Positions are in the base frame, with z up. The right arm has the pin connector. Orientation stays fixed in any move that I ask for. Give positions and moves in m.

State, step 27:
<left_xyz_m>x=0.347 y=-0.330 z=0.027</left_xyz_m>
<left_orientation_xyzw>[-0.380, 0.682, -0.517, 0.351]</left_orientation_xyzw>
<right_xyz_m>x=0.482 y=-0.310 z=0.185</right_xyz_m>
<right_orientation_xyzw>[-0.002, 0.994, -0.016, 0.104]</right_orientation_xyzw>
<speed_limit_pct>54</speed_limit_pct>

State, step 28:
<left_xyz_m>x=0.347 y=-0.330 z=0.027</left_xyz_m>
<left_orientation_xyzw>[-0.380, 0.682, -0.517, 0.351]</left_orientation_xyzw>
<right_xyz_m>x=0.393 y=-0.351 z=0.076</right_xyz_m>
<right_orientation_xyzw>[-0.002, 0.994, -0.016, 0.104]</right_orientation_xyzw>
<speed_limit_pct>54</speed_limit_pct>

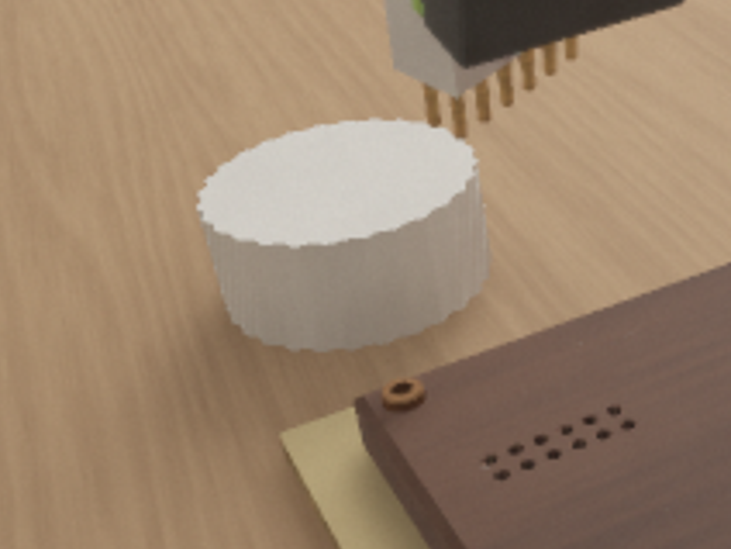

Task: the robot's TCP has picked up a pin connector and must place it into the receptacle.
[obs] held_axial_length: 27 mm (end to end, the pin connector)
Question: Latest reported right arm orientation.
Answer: [-0.002, 0.994, -0.016, 0.104]

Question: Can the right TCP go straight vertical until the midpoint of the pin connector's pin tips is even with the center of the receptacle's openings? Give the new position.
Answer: x=0.393 y=-0.351 z=0.028
